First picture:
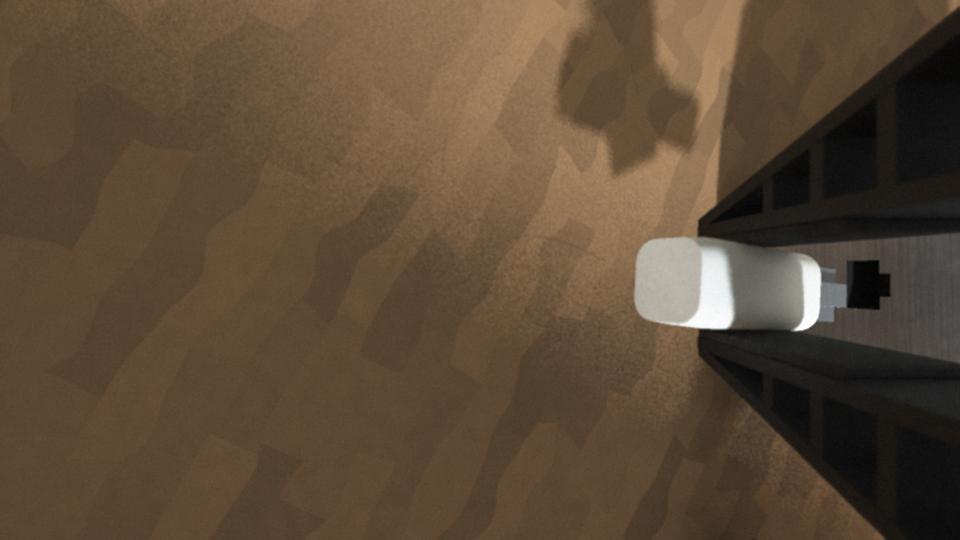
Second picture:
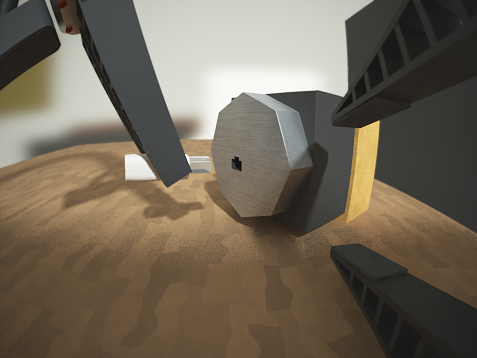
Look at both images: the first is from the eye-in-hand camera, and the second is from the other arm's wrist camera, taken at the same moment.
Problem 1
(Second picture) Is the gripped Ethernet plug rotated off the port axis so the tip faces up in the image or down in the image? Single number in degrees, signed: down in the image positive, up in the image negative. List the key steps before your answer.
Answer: Tip at [208, 165]
50 mm back along its center line: [128, 167]
If it were straight, that would be at [129, 176]
The difference has a component of 9.4 px up in the image
At about 1.78 px/mm, that's 9.4 / 1.78 = 5.3 mm
Its rear end leans asin(5.3 / 50) = 6° that way, so its tip points down in the image
Final answer: 6

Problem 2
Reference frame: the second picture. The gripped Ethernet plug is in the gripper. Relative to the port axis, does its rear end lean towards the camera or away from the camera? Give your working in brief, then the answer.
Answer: If it were straight, the gripped Ethernet plug would be seen about 63° from end-on
It's seen about 68° from end-on
Its rear end leans 68 - 63 = 5° away from the camera, so its tip points towards the camera
Final answer: Away

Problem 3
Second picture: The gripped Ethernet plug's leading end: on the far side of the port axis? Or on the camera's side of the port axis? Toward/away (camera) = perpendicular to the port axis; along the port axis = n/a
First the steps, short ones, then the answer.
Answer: The second picture: tip at [208, 165], port at [236, 164]
The first picture: tip at [818, 295], port at [862, 284]
Let g be the gap along the axis, d the offset away from the second picture's camera, and s the offset downward in the second picture
s ≈ -2.0 mm
In the second picture it looks 17.7 mm out along the axis: 0.83 g + 0.56 d = 17.7
In the first picture it looks 1.6 mm across the axis (down is positive): -0.99 d + 0.13 s = 1.6
Solving: g = 22.6 mm, d = -1.9 mm
Final answer: Camera's side

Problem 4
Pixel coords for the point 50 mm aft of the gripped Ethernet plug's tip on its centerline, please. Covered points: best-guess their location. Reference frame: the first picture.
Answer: [673, 280]

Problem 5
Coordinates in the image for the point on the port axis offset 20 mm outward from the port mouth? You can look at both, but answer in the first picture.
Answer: [814, 288]

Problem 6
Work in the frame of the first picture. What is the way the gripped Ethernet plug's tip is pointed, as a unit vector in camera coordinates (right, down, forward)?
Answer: [0.86, 0.08, 0.50]

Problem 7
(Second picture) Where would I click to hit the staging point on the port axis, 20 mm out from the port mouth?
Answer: [211, 168]

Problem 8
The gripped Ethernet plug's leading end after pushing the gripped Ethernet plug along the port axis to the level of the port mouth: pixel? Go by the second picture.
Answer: [237, 161]

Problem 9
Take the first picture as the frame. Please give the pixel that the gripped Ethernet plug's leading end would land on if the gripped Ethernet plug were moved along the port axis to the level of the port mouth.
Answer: [873, 290]

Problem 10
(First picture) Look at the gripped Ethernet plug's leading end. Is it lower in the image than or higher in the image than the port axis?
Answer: Lower

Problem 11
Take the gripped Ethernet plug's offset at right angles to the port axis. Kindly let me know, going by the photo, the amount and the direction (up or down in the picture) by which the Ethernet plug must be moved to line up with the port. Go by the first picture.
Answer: Up, 1.7 mm
